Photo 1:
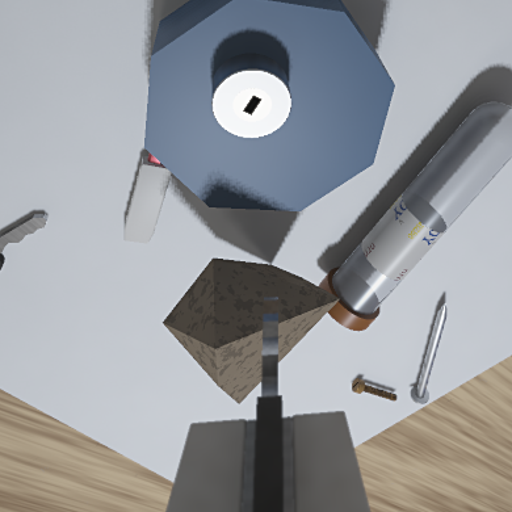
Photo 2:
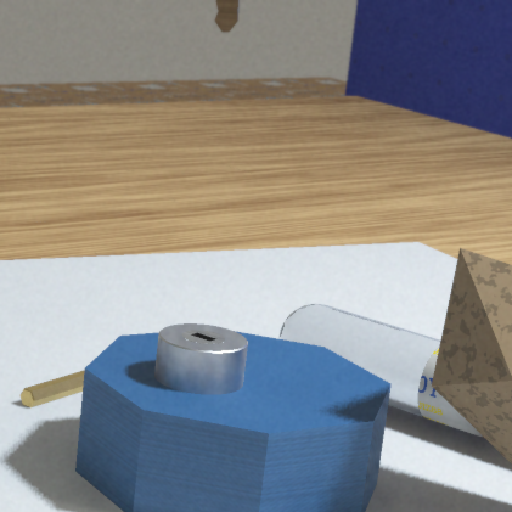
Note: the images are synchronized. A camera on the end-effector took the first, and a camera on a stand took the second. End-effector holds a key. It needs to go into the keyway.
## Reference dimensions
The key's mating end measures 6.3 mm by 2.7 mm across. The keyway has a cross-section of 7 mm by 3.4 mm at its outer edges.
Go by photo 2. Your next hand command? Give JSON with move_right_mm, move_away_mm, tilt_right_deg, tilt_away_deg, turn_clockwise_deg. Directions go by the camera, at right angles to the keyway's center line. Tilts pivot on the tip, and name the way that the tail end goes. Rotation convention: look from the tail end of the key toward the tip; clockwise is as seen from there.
{"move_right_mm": 3.1, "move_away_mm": 0.1, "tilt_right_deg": 4, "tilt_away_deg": 4, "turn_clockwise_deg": 31}
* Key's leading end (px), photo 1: [270, 300]
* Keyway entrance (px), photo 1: [252, 105]
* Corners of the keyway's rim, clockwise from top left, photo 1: [253, 94], [262, 99], [251, 115], [242, 111]
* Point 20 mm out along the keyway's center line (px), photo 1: [255, 137]
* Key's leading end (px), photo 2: [225, 31]
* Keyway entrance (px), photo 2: [203, 337]
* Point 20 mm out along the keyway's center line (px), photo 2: [211, 269]
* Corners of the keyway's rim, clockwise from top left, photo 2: [190, 334], [197, 332], [216, 339], [209, 341]
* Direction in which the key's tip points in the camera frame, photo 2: [-0.03, 0.94, 0.34]
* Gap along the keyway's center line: 86.5 mm
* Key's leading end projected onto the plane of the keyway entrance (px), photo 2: [192, 335]
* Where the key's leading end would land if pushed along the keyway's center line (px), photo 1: [251, 96]
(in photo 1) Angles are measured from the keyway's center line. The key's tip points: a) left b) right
b
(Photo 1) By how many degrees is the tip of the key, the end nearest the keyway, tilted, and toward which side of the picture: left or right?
4° to the right
